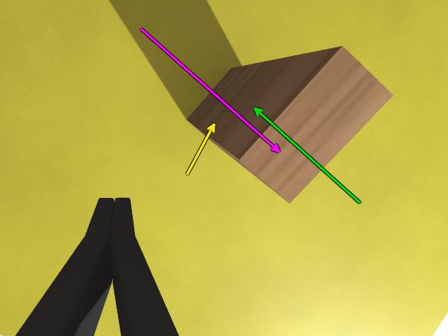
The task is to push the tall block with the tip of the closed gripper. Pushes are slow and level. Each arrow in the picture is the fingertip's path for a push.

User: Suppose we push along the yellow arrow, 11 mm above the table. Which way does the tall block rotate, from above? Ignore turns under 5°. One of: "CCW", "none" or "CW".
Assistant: none
